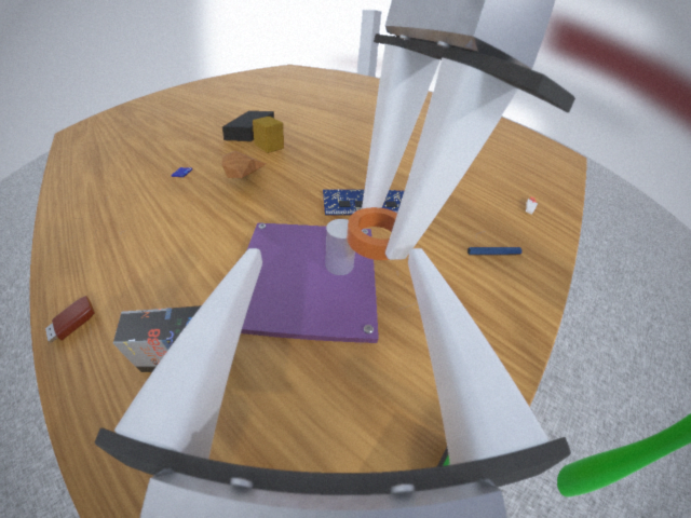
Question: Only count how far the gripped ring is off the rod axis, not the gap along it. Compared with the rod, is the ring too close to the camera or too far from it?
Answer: Too close
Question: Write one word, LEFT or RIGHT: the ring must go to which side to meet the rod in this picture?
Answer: LEFT
